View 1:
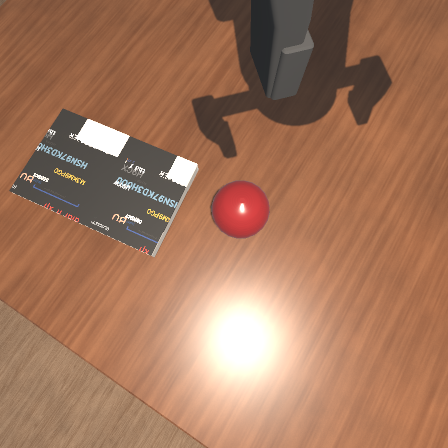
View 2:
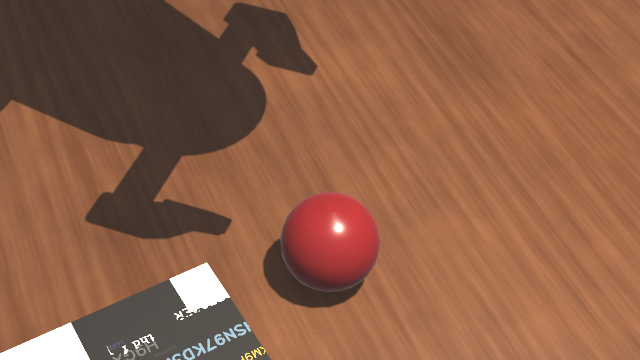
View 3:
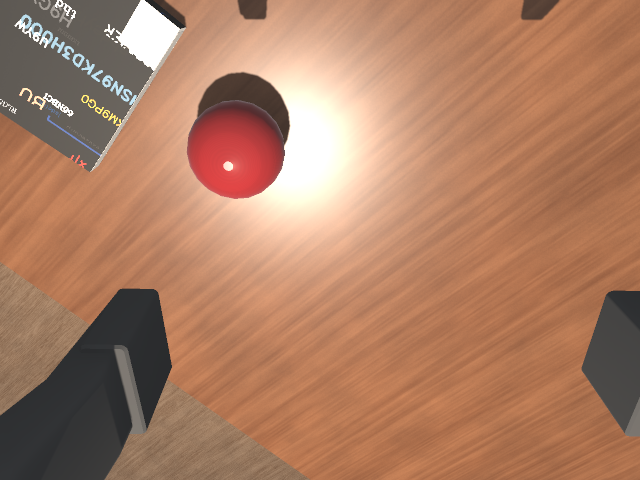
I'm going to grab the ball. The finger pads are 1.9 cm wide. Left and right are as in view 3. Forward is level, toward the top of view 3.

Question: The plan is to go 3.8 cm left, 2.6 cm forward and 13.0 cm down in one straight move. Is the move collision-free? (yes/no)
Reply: yes
